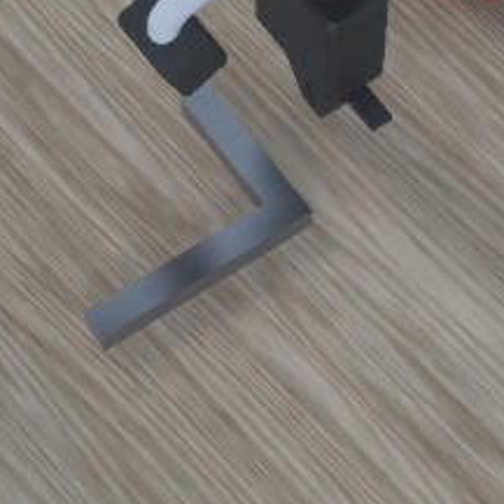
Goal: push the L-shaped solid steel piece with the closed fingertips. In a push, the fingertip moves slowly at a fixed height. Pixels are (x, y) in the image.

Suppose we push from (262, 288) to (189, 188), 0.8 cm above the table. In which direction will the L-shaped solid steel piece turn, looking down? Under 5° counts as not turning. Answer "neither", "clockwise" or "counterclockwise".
neither
